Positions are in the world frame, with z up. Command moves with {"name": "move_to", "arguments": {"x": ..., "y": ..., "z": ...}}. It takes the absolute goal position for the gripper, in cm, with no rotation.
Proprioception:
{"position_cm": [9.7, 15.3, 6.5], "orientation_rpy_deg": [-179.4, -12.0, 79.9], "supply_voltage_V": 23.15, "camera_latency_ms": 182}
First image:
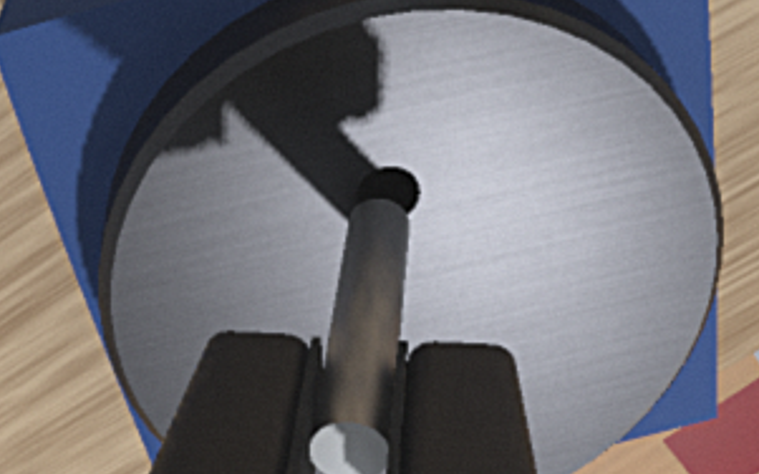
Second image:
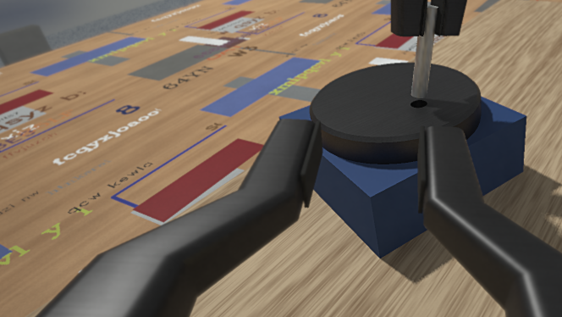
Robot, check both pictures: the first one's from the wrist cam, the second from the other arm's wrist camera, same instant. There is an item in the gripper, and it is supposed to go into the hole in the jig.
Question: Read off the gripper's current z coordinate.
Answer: 6.5 cm

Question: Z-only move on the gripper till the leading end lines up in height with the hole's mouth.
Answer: {"name": "move_to", "arguments": {"x": 9.7, "y": 15.3, "z": 6.2}}
